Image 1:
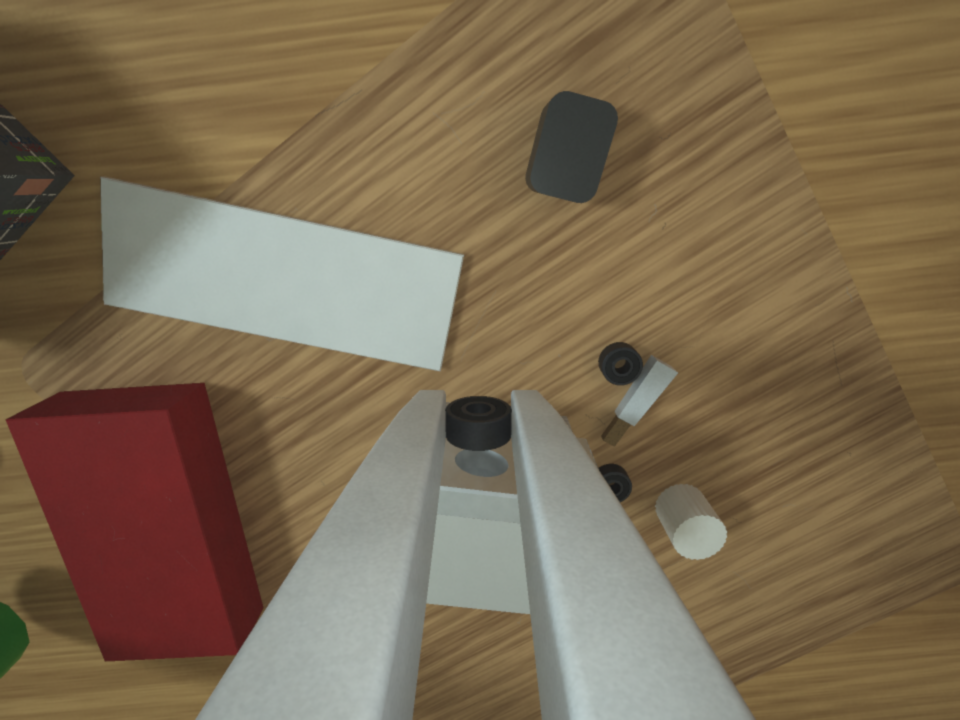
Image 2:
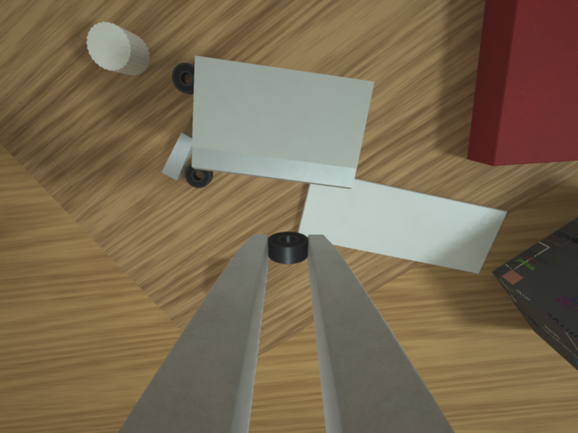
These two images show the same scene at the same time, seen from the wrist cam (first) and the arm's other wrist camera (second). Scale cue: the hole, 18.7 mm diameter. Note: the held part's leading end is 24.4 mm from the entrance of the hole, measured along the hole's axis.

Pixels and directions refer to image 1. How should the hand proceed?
Swing the held part's back end 8° to the right, pivoting on its leading end. Move the held part 0.22 cm to the right and 2.75 cm further from the camera. Then guide it straight in.
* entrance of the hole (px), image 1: (481, 461)
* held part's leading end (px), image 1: (478, 434)
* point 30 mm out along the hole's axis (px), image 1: (493, 381)
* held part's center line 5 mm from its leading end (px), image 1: (478, 418)
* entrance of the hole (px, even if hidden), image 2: (286, 173)
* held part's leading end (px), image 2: (288, 239)
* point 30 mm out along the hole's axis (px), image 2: (279, 228)
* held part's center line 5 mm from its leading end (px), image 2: (288, 249)
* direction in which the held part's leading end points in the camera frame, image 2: [0.00, -0.95, -0.33]
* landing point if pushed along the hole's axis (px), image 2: (295, 186)
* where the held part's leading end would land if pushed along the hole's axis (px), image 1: (467, 508)
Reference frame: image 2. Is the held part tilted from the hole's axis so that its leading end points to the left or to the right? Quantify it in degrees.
8° left
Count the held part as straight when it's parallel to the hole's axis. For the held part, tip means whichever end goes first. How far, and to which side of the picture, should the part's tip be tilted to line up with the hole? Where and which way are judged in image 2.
8° to the right
